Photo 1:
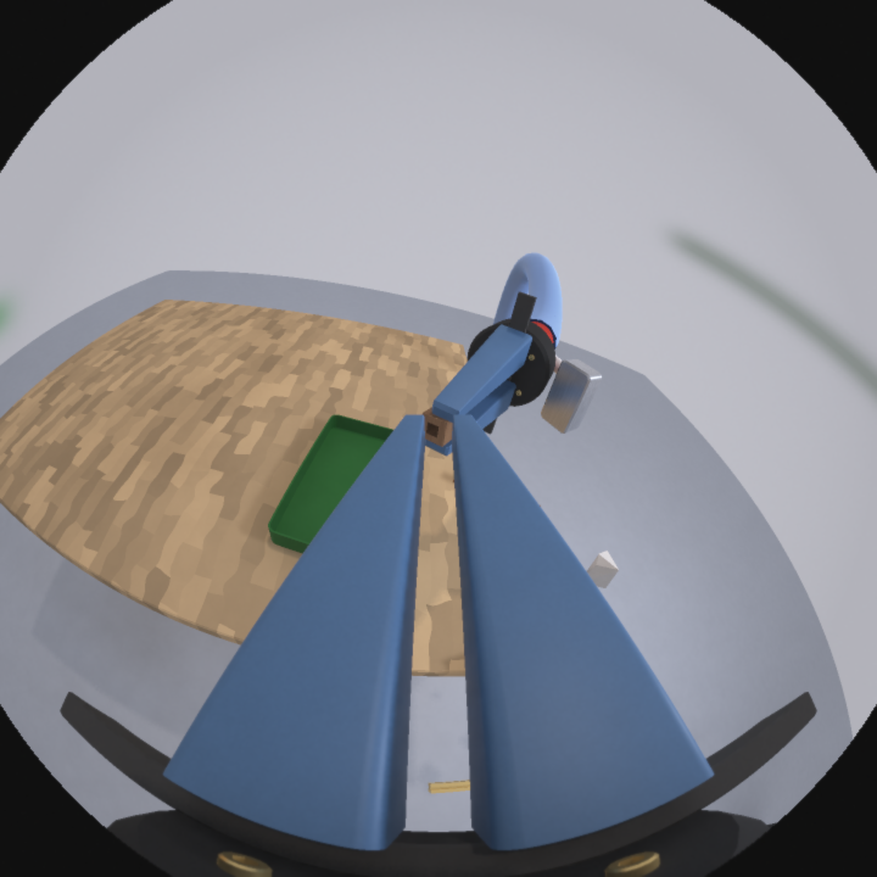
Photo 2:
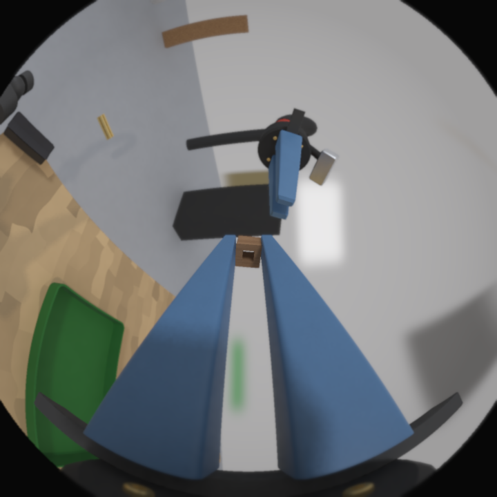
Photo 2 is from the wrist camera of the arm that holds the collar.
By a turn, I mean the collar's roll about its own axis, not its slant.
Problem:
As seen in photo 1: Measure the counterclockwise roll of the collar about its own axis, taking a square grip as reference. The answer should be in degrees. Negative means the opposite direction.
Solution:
5

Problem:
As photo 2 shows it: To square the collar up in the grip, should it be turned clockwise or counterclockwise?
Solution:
counterclockwise

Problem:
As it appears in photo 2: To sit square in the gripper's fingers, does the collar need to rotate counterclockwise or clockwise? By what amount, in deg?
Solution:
5° counterclockwise
